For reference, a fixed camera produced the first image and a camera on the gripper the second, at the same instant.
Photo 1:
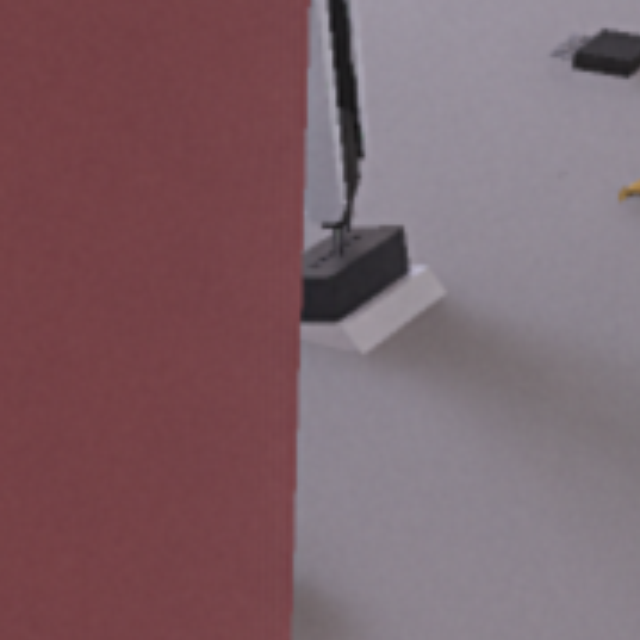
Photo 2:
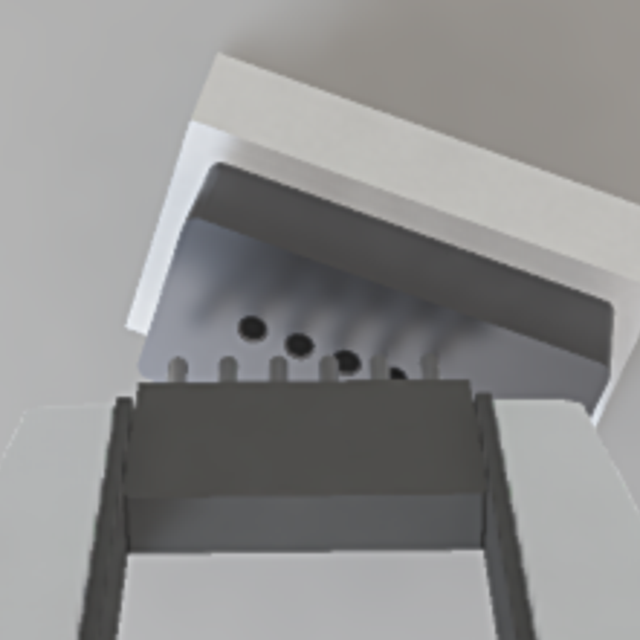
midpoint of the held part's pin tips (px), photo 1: (345, 234)
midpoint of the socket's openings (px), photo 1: (336, 250)
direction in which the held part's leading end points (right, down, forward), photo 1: [0.15, 0.85, 0.51]
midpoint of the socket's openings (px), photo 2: (369, 371)
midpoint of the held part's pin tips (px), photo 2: (303, 364)
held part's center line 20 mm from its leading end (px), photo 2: (305, 513)
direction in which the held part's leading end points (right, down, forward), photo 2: [-0.01, -0.46, 0.89]
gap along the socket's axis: 2 mm
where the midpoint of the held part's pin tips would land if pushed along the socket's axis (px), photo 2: (307, 351)
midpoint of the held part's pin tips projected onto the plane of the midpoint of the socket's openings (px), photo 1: (346, 243)
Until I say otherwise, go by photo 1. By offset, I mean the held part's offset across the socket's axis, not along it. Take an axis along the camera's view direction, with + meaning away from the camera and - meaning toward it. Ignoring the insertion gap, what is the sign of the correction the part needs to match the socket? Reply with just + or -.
-
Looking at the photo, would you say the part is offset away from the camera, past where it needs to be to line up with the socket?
Yes
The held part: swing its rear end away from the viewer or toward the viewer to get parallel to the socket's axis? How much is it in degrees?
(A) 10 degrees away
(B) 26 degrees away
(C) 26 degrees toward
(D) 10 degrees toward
A
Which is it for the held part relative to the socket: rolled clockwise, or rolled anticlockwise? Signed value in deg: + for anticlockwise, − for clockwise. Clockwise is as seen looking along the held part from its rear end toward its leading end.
18
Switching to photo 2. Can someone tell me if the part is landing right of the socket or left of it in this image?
It's landing left of it.
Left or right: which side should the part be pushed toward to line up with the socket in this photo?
right
